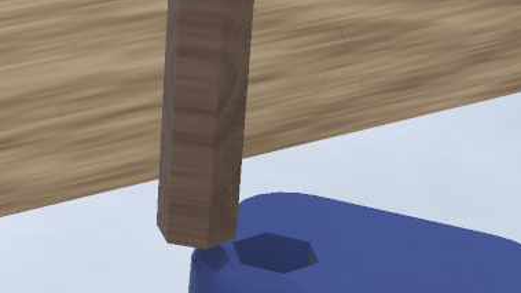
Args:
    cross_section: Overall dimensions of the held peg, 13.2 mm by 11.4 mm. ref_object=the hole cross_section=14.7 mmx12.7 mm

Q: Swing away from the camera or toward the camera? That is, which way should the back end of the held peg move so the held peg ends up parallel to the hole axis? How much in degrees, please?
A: Toward, 0.5°
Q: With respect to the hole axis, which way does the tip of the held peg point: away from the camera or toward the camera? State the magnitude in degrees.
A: Toward, 0.5°
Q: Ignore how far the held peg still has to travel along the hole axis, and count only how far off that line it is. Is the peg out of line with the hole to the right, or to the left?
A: left
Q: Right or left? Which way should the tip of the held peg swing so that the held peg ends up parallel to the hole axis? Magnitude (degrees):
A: Left, 1.3°
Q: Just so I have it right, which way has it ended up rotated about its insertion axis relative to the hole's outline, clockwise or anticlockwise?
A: Anticlockwise
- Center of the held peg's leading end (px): [195, 232]
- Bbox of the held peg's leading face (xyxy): [157, 216, 234, 249]
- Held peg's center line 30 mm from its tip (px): [207, 54]
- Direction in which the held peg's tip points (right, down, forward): [0.00, 0.87, 0.50]
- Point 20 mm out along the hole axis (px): [288, 137]
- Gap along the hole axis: 2.9 mm
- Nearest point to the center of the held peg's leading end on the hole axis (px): [277, 236]
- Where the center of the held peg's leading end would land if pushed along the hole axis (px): [194, 248]
